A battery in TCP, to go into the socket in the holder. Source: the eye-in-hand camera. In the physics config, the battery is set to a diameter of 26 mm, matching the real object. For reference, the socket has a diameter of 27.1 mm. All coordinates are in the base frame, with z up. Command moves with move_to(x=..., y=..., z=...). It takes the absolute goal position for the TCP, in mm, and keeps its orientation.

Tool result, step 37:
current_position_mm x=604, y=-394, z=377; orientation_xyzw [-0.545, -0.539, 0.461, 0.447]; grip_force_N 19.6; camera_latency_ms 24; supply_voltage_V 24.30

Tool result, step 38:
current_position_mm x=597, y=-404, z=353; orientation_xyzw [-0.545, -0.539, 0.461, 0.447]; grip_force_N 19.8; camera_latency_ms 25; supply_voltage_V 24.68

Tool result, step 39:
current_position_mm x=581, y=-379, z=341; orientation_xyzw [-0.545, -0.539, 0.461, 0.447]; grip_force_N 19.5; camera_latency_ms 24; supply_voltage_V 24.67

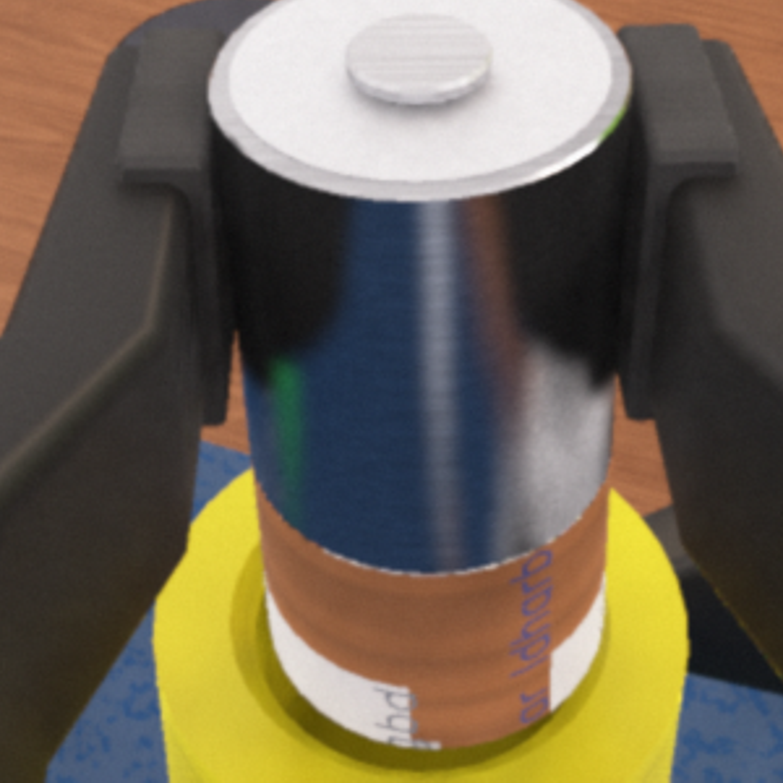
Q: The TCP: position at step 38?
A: x=597, y=-404, z=353
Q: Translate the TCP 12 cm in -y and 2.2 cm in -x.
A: move_to(x=559, y=-499, z=341)
